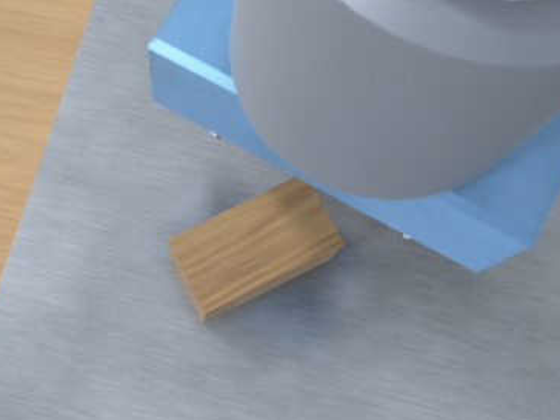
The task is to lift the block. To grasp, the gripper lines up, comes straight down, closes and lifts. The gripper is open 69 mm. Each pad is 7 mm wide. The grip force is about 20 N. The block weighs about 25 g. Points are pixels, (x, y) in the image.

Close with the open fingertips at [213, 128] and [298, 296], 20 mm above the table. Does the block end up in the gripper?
Yes.
